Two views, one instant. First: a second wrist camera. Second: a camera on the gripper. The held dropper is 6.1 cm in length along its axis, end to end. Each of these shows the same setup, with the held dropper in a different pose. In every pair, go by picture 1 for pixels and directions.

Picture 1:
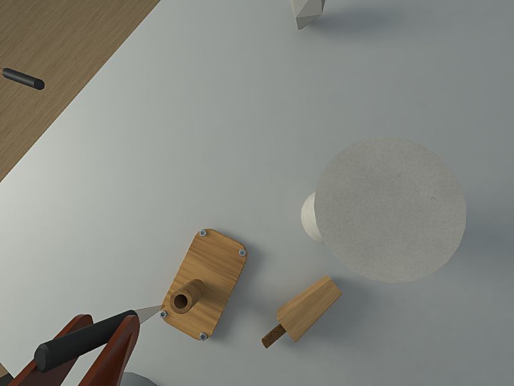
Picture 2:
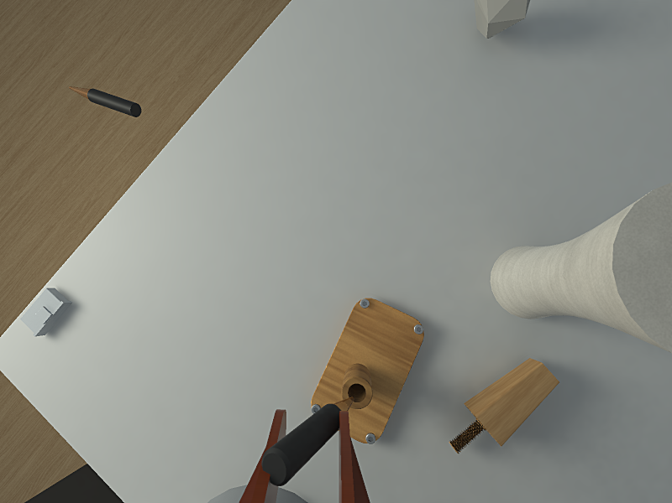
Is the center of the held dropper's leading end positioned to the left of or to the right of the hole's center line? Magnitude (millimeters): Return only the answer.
1.9 mm left
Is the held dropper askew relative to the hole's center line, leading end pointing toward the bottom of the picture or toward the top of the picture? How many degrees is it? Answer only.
1° up
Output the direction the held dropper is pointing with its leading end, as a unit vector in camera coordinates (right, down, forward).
[0.41, 0.10, 0.91]
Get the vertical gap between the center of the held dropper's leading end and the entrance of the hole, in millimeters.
21.9

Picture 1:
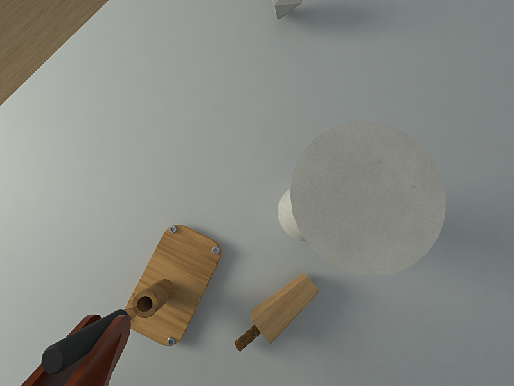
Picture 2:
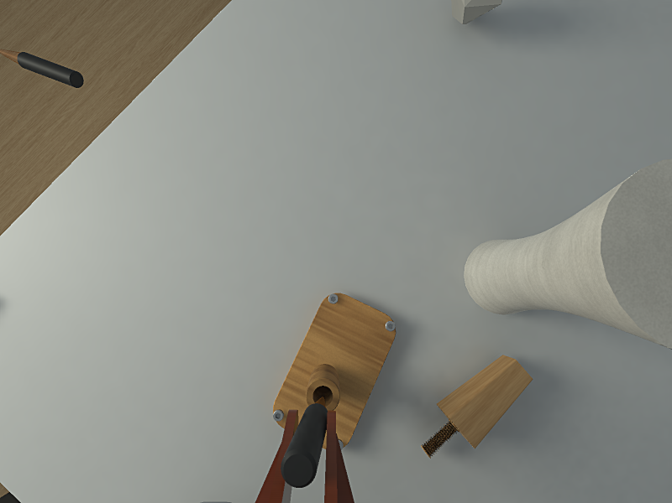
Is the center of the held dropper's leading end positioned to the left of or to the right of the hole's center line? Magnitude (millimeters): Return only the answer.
0.0 mm
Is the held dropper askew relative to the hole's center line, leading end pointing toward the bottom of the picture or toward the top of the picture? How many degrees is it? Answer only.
0°
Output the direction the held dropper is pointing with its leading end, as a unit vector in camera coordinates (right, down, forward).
[0.07, 0.14, 0.99]
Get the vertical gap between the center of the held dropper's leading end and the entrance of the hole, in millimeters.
2.8

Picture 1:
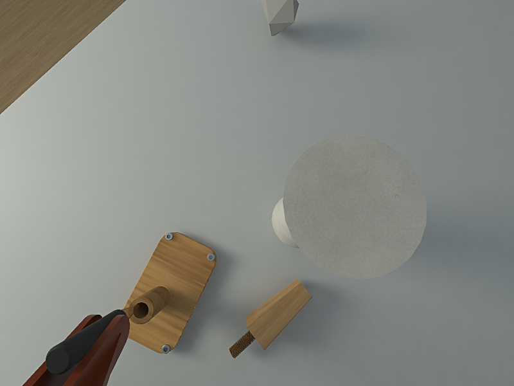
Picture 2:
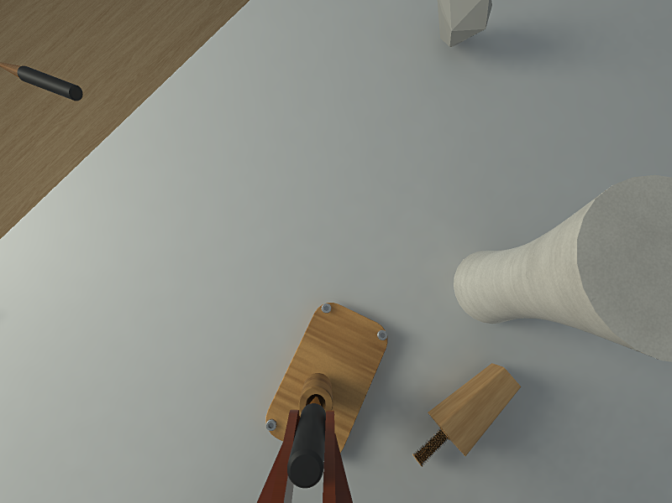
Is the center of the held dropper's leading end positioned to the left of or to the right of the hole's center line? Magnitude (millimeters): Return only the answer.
0.3 mm right
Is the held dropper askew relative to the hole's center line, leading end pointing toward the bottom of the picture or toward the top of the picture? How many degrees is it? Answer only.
2° up
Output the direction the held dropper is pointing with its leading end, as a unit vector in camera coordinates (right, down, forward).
[-0.01, 0.14, 0.99]
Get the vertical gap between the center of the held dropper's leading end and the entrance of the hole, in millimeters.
5.6

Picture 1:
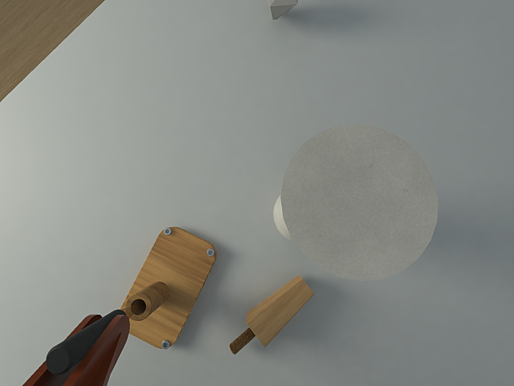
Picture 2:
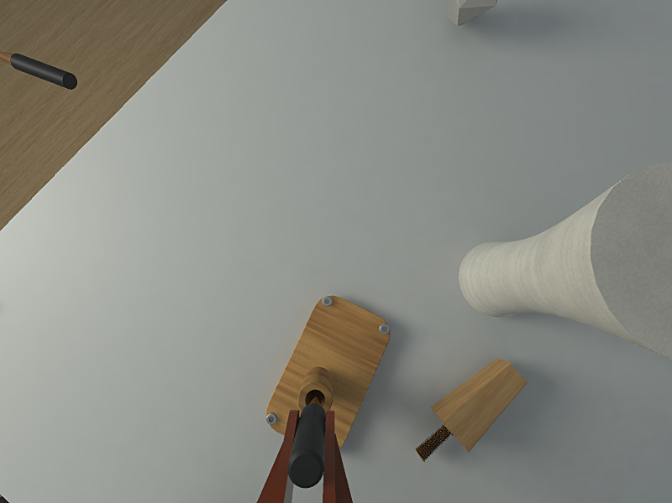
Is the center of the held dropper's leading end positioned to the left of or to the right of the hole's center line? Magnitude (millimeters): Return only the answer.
0.4 mm right
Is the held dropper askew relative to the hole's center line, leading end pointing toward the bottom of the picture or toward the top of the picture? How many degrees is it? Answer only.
0°
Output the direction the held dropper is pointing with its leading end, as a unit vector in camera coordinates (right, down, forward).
[-0.02, 0.14, 0.99]
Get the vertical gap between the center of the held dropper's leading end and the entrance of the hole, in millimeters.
2.0
